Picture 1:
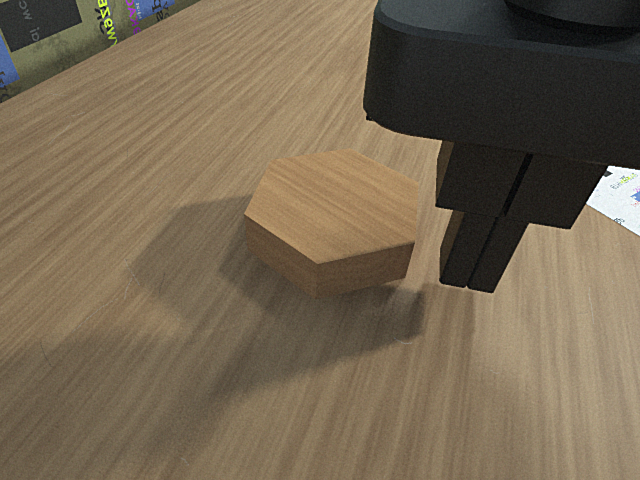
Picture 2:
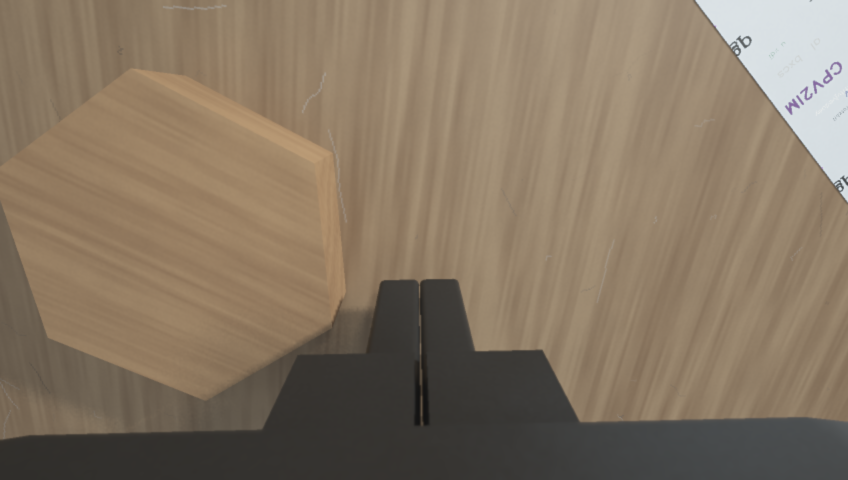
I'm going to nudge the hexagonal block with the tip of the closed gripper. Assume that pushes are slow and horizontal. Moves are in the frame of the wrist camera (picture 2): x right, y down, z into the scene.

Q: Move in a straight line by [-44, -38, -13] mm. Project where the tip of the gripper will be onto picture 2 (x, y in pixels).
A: [247, 174]

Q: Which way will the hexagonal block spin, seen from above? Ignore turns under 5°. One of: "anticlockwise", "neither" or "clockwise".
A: anticlockwise
